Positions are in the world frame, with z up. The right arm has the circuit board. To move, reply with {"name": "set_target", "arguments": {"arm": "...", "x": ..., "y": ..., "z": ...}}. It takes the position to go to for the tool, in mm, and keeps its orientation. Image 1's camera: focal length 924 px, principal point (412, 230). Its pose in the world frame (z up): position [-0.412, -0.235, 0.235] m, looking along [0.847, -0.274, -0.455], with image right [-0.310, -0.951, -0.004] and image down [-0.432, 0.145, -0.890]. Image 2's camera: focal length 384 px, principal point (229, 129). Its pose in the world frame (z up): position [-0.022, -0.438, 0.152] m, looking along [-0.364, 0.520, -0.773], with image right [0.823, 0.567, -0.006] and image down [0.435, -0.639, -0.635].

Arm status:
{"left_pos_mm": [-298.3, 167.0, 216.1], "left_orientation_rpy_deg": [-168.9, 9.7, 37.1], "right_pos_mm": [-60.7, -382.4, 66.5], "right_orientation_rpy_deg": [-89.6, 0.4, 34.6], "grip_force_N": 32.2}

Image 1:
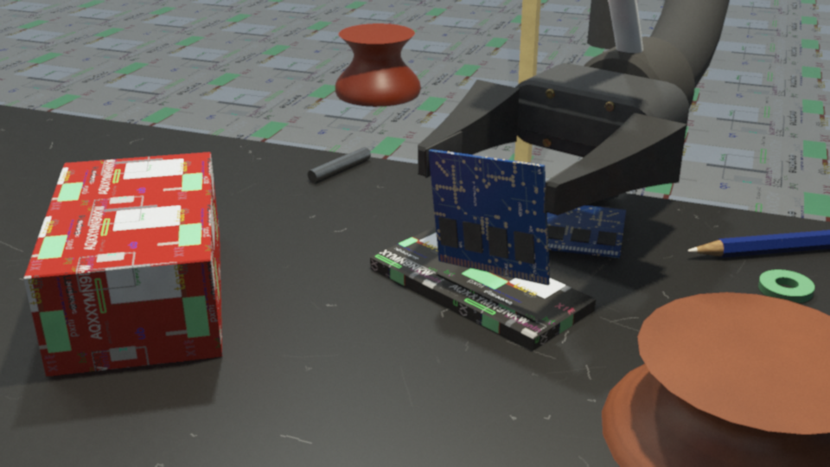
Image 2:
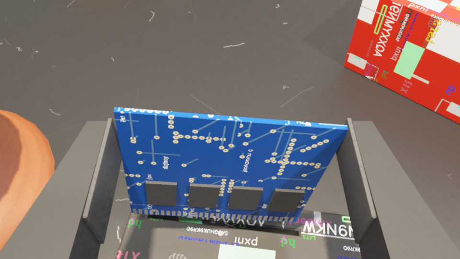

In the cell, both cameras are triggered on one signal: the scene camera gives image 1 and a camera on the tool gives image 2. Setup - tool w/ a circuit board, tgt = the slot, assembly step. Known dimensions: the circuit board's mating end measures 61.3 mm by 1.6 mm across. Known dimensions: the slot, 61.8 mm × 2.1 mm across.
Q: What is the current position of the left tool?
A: [-298.3, 167.0, 216.1]
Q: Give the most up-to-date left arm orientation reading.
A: [-168.9, 9.7, 37.1]
